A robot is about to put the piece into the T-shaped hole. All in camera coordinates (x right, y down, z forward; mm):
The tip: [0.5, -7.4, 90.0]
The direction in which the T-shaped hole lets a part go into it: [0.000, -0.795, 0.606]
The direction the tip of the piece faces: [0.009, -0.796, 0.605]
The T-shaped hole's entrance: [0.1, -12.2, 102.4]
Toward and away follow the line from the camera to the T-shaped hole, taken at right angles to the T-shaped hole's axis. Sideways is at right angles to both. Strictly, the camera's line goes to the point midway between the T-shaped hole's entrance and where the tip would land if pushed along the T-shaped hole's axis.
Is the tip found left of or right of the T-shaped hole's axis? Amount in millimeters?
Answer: Right, 0.5 mm
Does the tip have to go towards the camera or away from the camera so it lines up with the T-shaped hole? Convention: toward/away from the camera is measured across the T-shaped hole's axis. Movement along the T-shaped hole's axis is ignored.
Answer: Away
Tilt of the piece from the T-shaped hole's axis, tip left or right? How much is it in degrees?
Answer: Right, 0.5°
